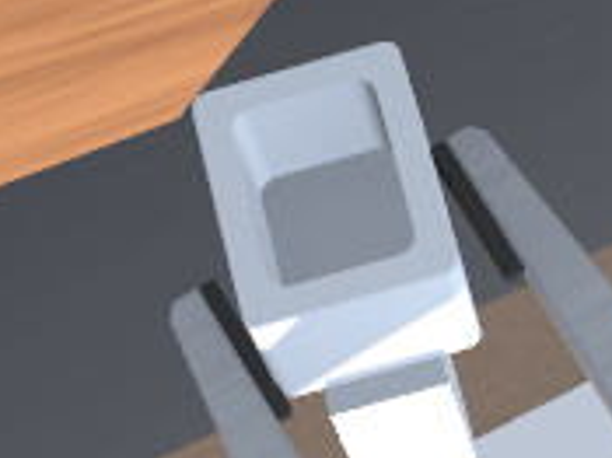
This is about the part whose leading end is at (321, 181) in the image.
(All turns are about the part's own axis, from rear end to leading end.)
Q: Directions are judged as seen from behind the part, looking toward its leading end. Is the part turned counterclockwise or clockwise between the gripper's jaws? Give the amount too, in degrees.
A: Counterclockwise, 17°
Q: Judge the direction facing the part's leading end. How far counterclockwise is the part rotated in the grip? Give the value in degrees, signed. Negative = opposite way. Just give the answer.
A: -17
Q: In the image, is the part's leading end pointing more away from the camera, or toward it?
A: Toward
